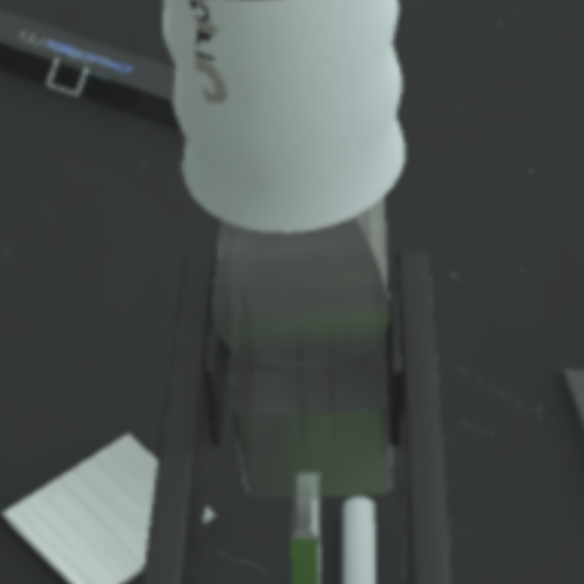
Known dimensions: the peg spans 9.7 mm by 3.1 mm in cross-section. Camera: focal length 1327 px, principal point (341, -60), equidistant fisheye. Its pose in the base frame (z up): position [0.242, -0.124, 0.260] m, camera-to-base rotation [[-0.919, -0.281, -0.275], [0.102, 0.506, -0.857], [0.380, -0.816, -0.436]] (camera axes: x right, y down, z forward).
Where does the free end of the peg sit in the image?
(304, 501)
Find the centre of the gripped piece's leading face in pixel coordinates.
(320, 424)
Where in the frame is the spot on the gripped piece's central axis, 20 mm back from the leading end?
(306, 285)
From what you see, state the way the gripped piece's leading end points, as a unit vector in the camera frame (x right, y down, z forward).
[0.06, 0.90, 0.43]
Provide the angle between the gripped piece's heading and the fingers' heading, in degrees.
92.8
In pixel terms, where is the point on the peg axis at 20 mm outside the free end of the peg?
(301, 386)
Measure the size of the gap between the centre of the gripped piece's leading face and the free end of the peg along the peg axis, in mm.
14
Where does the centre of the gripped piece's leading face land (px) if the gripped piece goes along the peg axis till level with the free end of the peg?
(321, 500)
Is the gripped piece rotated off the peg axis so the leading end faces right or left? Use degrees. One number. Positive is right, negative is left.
3.4
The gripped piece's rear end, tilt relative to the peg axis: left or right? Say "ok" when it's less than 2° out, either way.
left
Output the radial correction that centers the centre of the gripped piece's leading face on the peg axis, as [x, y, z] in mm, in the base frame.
[1.8, 0.0, -0.7]
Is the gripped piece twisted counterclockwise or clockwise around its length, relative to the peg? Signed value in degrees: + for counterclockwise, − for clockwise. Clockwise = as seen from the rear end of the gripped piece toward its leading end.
-0.1
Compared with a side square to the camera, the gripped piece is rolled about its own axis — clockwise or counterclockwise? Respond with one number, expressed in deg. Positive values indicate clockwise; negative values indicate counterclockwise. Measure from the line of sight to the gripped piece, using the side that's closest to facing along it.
5.0
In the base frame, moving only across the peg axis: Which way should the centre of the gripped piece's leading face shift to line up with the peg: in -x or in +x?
+x
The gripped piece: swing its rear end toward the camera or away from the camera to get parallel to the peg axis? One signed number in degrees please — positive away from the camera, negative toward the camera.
-2.9
